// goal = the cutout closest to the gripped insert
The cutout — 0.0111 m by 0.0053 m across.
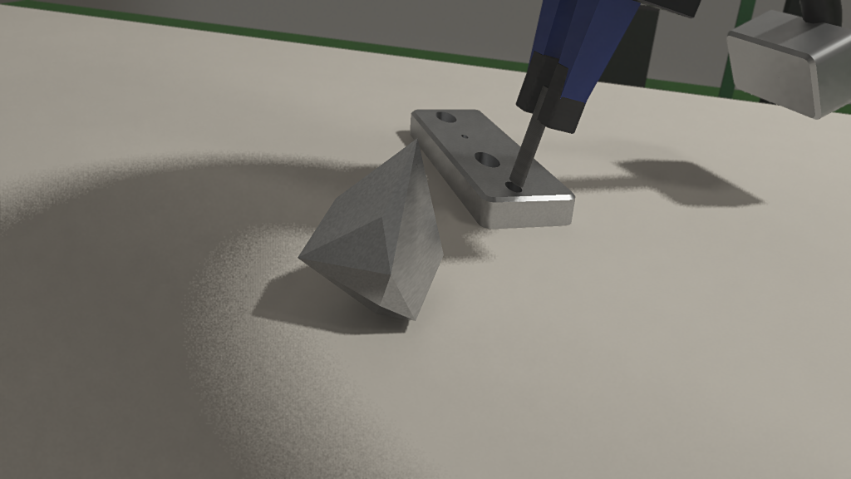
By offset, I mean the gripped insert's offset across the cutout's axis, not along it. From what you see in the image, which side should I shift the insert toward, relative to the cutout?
The left
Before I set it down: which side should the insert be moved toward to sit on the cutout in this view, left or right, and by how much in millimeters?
Left, 1 millimeter
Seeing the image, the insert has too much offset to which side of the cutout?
The right
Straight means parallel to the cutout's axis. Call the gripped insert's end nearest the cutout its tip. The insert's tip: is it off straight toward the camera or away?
Toward, by 5°.
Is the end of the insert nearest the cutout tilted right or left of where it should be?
left
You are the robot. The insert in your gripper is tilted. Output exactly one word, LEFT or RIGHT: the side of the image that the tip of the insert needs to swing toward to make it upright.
RIGHT
